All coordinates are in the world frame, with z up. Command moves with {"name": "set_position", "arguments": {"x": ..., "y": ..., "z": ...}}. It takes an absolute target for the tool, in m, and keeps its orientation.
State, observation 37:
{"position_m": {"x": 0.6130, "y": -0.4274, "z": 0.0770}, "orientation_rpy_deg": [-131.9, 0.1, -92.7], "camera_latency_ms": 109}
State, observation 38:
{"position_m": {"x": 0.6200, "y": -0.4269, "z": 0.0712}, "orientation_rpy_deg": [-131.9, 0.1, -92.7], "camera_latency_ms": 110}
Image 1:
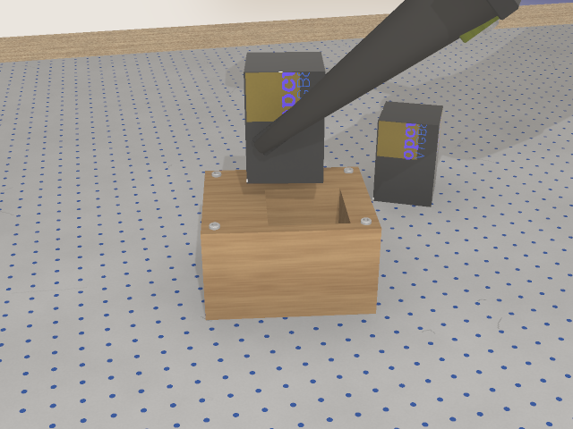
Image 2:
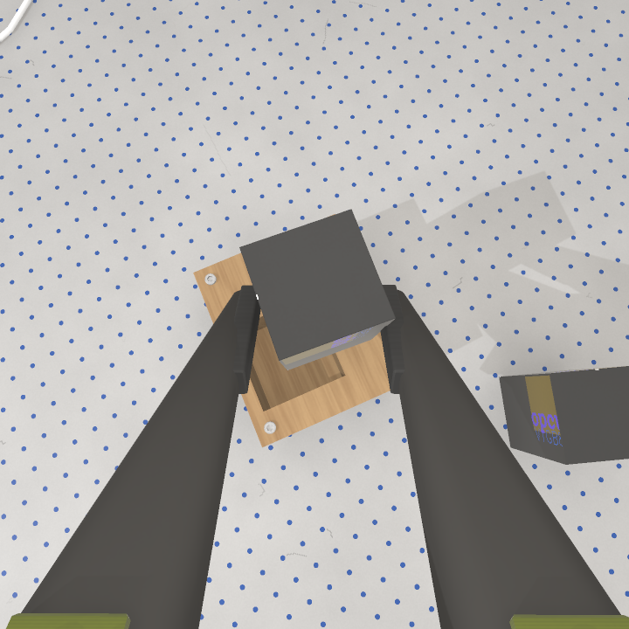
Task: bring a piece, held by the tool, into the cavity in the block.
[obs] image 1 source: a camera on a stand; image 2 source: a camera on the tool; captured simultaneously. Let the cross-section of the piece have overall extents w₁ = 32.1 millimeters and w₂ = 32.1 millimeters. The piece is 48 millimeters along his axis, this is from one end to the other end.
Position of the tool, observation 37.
{"x": 0.6130, "y": -0.4274, "z": 0.0770}
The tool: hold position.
{"name": "set_position", "arguments": {"x": 0.6200, "y": -0.4269, "z": 0.0712}}
